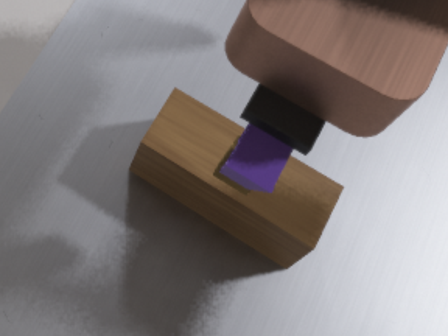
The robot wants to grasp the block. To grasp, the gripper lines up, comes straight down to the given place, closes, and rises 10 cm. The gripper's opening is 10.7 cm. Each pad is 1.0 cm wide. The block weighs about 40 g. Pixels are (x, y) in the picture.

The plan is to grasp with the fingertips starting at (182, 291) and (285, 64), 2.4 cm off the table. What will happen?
It's held firmly, and lifts cleanly.
